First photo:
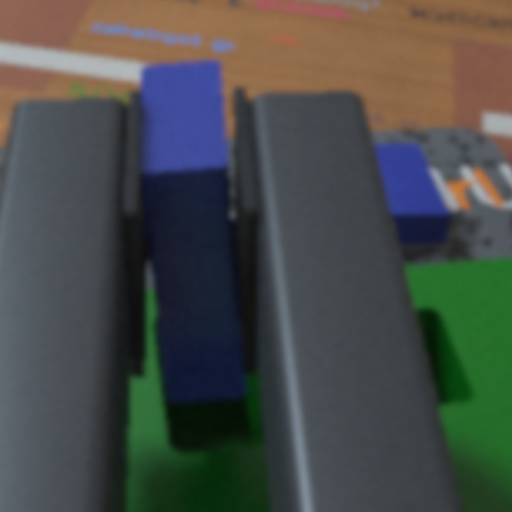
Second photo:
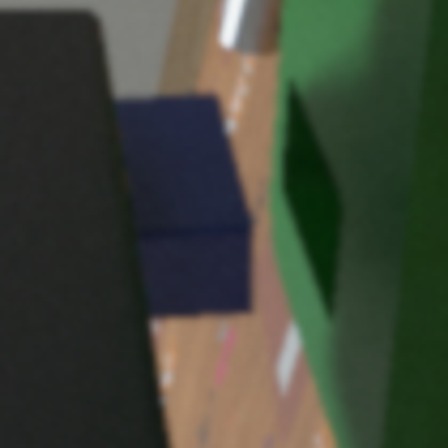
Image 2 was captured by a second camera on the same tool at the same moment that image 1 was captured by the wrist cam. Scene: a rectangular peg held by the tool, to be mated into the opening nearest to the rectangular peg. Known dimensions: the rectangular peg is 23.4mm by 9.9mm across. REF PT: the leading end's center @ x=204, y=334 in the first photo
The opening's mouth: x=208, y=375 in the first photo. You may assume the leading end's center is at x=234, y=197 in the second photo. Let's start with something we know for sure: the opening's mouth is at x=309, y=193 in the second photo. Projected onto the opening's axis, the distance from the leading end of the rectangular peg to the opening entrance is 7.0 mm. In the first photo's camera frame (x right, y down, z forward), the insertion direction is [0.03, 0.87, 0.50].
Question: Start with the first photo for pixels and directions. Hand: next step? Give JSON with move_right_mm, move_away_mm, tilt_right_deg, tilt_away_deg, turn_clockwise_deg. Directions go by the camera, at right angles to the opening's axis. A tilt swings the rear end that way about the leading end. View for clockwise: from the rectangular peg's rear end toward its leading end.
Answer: {"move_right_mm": 0.5, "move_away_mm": 0.0, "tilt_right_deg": 3, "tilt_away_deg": 0, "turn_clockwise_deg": -6}
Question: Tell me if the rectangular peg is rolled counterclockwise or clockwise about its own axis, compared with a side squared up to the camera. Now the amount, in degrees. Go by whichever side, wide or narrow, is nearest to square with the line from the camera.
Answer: clockwise, 2 degrees
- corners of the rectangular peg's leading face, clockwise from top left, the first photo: x=166, y=279, x=238, y=274, x=247, y=396, x=166, y=402
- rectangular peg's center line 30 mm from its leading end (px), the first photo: x=184, y=142
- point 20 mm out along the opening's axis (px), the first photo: x=206, y=255
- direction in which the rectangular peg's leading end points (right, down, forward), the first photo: [0.09, 0.86, 0.50]
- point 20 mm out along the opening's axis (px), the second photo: x=96, y=194
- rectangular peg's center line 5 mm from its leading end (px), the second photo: x=181, y=201
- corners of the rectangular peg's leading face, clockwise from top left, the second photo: x=217, y=88, x=255, y=227, x=252, y=318, x=216, y=172
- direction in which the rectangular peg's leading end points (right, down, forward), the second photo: [1.00, -0.06, -0.02]
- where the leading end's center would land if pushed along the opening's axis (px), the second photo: x=308, y=197
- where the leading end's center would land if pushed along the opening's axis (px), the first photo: x=205, y=375
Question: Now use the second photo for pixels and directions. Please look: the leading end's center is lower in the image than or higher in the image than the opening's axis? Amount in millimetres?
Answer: 0 mm
